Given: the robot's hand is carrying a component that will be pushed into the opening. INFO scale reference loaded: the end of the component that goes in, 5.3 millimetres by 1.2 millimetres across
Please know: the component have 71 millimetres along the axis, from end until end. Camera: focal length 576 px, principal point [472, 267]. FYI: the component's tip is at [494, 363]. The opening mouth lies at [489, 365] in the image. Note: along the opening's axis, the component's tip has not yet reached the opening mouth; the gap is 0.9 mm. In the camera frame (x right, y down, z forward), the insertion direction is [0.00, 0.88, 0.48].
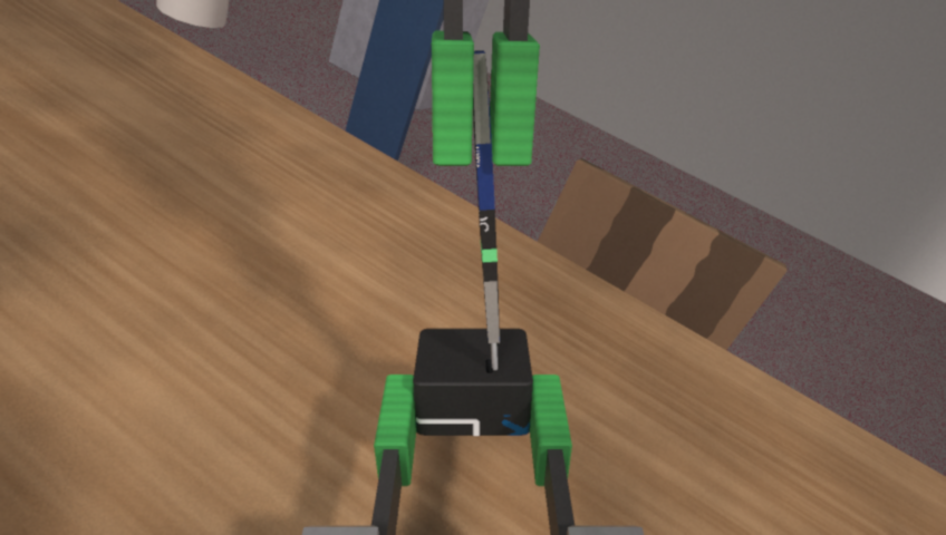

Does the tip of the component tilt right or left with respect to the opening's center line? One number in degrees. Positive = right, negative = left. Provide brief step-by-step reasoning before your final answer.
Tip at [494, 363]
50 mm back along its center line: [483, 160]
If it were straight, that would be at [499, 162]
The difference has a component of 15.4 px left
At about 5.01 px/mm, that's 15.4 / 5.01 = 3.1 mm
Its rear end leans asin(3.1 / 50) = 4° that way, so its tip points right
=> 4
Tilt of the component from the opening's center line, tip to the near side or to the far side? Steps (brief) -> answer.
Tip at [494, 363]
50 mm back along its center line: [483, 160]
If it were straight, that would be at [499, 162]
The difference has a component of 2.3 px to the far side
At about 1.57 px/mm, that's 2.3 / 1.57 = 1.5 mm
Its rear end leans asin(1.5 / 50) = 2° that way, so its tip points to the near side
=> Near side
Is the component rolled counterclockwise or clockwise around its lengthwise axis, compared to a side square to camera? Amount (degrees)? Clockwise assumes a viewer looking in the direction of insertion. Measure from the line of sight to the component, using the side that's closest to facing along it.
3° counterclockwise
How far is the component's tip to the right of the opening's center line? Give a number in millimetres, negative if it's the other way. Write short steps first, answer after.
Tip at [494, 363], opening at [489, 365]
Gap along the axis ≈ 0.9 mm
Pushed straight in, it lands at [494, 366]
Its miss has a component of 5.2 px right
Scale that way ≈ 4.16 px/mm
Offset = 5.2 / 4.16 = 1.2 mm
=> 1.2
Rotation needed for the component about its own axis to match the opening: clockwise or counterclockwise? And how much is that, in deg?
3° clockwise
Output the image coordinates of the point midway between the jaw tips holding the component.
[480, 154]
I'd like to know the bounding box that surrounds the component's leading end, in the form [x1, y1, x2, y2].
[491, 357, 498, 370]
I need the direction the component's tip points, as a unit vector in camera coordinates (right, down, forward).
[0.06, 0.89, 0.45]
